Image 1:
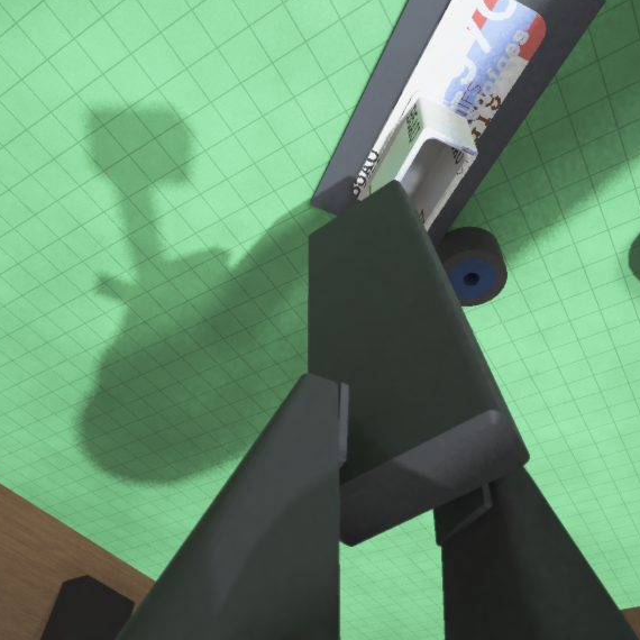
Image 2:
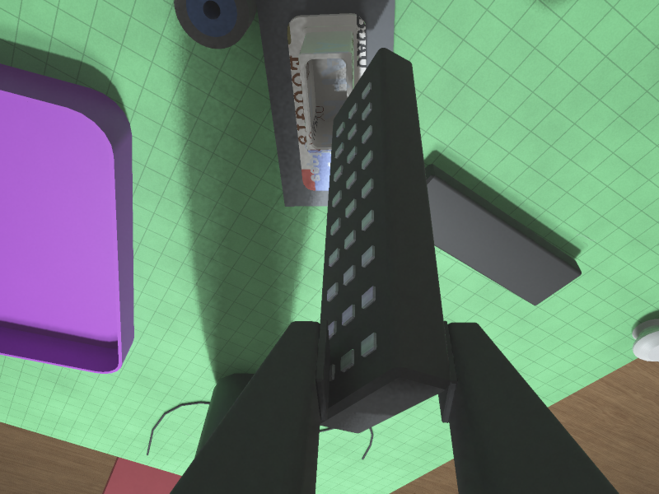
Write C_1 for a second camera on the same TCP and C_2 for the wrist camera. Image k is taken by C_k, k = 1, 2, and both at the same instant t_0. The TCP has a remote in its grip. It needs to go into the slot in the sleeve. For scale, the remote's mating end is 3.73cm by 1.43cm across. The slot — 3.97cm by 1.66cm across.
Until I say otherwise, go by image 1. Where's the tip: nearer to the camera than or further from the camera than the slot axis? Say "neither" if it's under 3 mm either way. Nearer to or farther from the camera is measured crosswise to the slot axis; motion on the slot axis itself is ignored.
neither

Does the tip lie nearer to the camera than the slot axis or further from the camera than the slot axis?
Further

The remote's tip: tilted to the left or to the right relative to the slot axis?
Left

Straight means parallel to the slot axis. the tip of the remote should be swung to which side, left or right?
right

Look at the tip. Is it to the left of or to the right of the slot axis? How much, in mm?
Left, 21.6 mm

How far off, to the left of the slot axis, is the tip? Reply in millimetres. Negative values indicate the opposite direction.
21.6

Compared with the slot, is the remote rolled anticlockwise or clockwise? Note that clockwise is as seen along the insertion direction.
Clockwise

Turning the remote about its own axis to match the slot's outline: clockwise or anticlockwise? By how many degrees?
Anticlockwise, 31 degrees

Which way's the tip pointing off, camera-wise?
Away from the camera.

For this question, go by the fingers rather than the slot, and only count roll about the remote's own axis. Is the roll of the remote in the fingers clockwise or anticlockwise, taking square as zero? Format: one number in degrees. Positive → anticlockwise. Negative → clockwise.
-31
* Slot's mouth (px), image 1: (419, 192)
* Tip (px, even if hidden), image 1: (360, 222)
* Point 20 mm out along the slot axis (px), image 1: (424, 221)
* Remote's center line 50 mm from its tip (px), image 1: (374, 288)
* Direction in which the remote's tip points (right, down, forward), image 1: [-0.03, -0.51, 0.86]
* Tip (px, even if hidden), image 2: (370, 93)
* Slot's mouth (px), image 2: (327, 106)
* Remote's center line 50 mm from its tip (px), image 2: (372, 182)
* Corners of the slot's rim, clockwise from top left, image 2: (304, 60), (345, 58), (348, 147), (312, 148)
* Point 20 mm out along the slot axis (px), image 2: (325, 127)
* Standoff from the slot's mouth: 16.1 mm
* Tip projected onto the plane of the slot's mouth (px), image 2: (370, 77)
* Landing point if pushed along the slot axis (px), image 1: (361, 199)

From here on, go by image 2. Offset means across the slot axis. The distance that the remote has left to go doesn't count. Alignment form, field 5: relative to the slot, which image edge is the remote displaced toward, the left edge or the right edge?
Right edge
